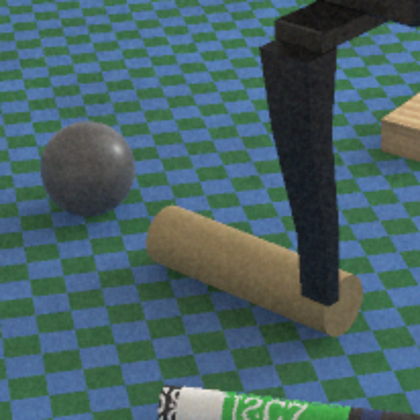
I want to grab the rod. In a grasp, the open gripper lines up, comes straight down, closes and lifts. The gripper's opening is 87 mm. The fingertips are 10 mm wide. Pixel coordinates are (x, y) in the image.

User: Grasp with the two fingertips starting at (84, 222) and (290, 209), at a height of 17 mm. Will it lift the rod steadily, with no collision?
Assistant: No
